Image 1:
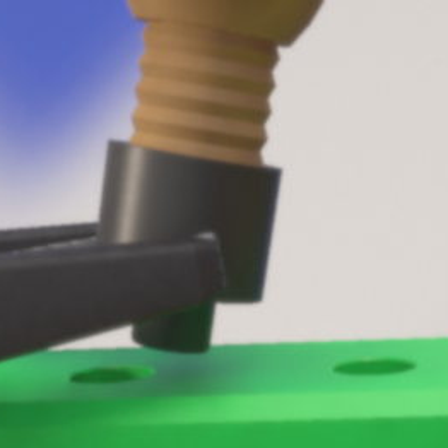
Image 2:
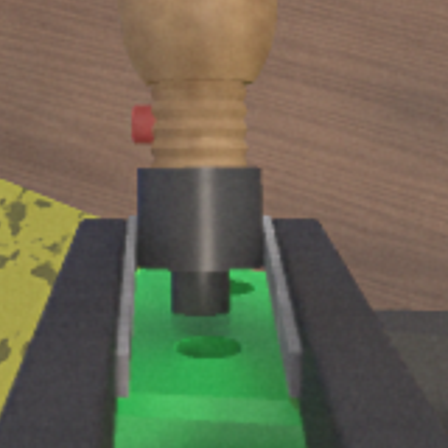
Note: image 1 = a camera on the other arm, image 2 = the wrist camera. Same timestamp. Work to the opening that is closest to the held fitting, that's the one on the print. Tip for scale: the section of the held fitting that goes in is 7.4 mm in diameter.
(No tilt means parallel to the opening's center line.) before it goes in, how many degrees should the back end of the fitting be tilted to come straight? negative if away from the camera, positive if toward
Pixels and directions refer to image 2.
+12°
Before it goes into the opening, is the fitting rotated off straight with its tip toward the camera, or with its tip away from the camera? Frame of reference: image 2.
It's rotated with its tip toward the camera.
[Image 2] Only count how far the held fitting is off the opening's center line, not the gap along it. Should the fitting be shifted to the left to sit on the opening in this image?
No
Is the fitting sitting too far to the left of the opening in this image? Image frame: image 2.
Yes
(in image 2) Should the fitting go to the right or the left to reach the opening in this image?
The right
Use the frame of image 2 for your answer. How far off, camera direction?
6 mm too far from the camera.
